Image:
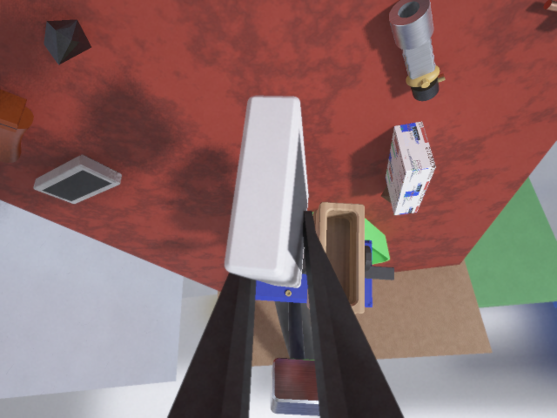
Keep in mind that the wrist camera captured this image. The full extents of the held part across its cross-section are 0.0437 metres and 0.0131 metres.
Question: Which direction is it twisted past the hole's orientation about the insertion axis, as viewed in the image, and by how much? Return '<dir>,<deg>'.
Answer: clockwise,2

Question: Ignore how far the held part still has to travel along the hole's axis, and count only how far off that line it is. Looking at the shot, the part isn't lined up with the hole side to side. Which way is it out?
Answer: Left

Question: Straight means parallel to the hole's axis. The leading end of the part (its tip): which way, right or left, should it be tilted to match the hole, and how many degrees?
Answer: Left, 6°

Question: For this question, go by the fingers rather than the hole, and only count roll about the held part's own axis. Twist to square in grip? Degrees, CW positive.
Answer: -7°

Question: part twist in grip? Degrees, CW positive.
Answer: +7°

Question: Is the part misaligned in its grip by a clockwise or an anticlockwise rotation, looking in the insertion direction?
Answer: Clockwise

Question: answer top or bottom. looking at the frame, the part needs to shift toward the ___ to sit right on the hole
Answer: bottom

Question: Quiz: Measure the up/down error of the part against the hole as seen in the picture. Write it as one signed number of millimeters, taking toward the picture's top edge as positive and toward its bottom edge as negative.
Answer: +6.3 mm
